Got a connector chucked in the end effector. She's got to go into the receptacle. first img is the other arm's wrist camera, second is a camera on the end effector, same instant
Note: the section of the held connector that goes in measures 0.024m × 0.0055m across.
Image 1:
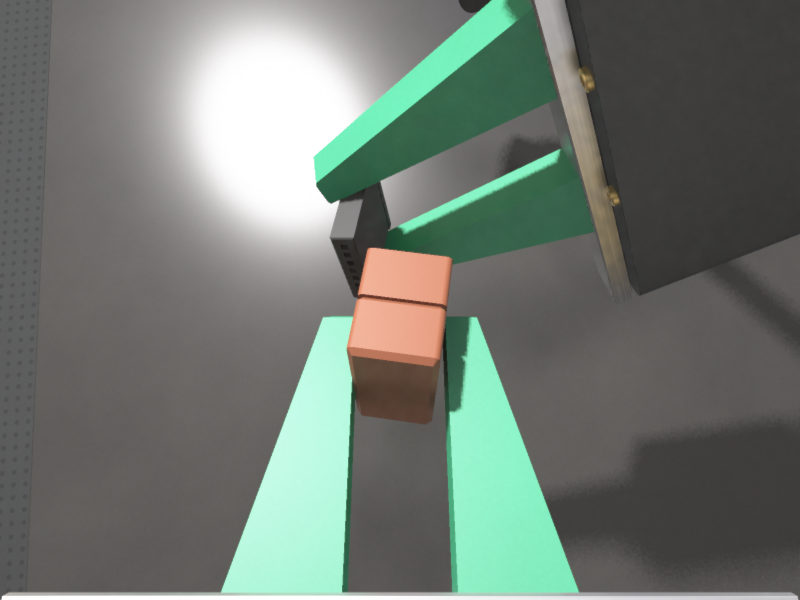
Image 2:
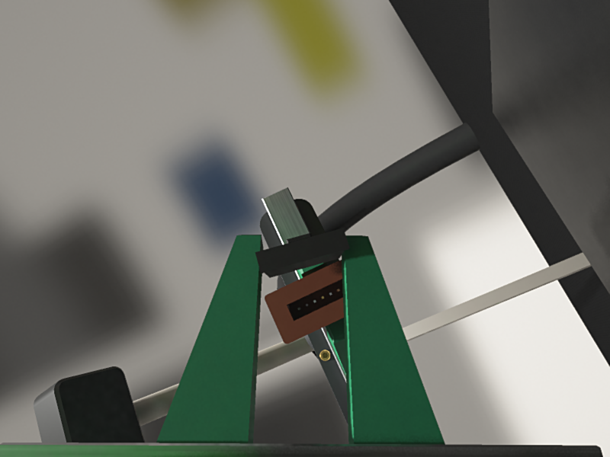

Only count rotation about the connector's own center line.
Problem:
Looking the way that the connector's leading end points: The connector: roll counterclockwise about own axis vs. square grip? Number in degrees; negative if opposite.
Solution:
16.1
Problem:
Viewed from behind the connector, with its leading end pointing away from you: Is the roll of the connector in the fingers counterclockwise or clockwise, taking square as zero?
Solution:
Counterclockwise
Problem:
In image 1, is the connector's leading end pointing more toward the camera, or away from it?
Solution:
Toward
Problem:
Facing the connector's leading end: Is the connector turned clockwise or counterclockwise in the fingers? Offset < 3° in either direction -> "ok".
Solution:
Clockwise
